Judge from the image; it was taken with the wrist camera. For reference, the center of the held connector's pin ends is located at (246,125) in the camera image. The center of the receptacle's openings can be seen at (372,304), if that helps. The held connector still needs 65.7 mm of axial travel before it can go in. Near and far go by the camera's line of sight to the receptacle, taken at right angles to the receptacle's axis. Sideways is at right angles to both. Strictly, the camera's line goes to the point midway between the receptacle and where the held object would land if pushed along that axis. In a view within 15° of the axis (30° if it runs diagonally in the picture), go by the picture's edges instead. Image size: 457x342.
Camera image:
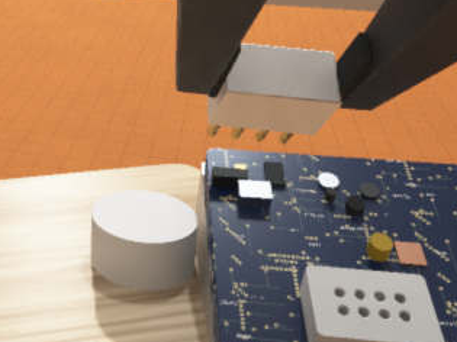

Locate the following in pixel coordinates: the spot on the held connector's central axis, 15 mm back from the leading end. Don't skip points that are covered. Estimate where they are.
(266,94)
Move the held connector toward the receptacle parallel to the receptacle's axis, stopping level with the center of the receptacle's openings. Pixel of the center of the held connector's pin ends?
(215,293)
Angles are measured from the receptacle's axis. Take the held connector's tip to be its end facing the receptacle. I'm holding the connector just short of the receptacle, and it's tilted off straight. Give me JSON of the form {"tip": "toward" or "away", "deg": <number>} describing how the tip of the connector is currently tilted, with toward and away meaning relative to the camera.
{"tip": "away", "deg": 15}
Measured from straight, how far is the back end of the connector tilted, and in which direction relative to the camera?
15°, toward the camera
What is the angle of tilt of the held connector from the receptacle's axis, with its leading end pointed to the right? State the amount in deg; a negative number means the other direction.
-13
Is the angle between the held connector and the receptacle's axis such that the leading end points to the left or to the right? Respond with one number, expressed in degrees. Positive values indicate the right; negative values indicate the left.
-13
